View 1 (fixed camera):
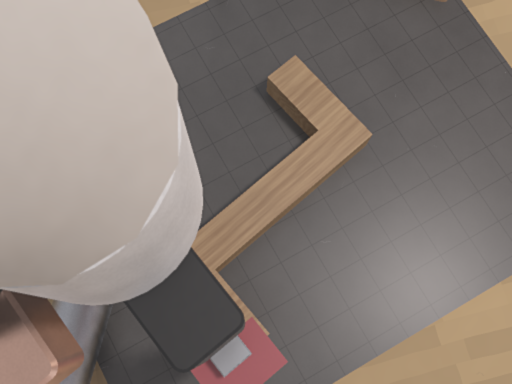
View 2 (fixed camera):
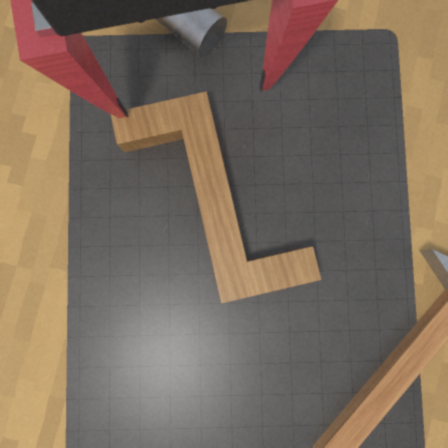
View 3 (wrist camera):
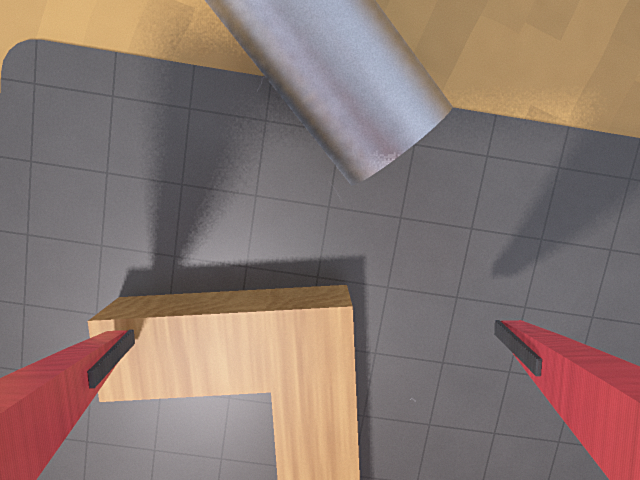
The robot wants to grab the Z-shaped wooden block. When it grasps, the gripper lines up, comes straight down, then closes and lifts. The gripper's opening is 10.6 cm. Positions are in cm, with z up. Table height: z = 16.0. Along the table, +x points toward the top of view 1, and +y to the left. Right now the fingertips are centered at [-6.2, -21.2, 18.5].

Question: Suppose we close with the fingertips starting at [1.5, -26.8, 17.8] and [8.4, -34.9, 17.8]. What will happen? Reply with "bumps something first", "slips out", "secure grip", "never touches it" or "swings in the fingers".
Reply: secure grip
